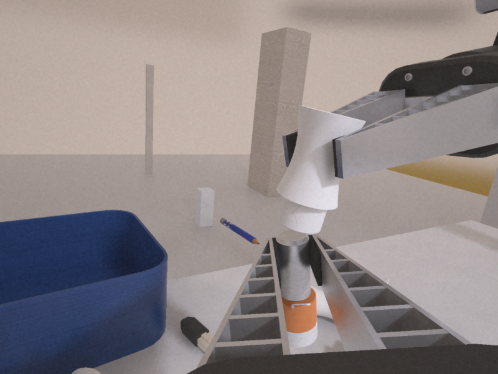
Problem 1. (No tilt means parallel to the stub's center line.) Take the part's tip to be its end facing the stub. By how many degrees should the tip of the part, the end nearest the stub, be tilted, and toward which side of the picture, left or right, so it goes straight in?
18° to the right

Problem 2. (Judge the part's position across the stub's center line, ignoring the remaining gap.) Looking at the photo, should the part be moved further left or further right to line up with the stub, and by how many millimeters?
Further left, 4 mm

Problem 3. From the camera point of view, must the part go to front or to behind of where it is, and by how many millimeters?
To behind, 4 mm
